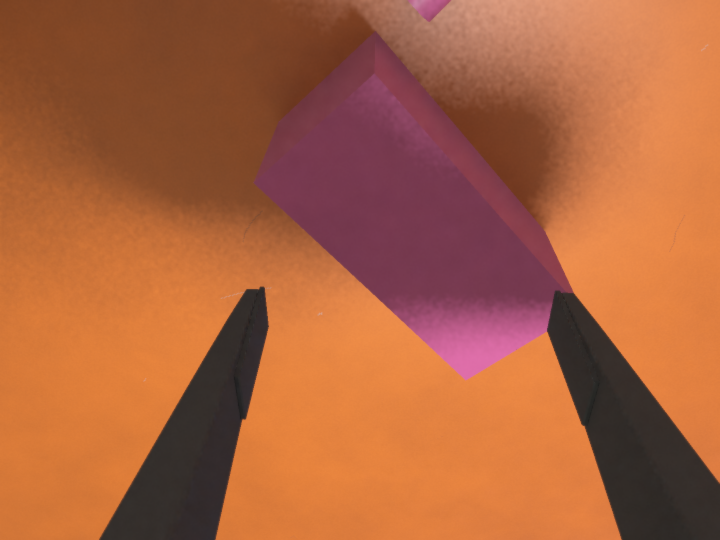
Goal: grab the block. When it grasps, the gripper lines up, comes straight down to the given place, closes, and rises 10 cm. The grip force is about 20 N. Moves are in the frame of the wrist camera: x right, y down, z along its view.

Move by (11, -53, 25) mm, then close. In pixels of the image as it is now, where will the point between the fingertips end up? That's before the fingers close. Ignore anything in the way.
(435, 146)

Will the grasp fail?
Yes

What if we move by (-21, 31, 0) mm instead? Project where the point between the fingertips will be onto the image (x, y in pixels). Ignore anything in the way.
(337, 414)

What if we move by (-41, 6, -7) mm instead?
(267, 330)

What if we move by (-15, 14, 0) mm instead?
(355, 356)

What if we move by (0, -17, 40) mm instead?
(399, 254)

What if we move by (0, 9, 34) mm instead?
(400, 327)

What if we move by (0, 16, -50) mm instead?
(426, 398)

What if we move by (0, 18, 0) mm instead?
(407, 369)

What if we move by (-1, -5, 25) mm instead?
(397, 289)
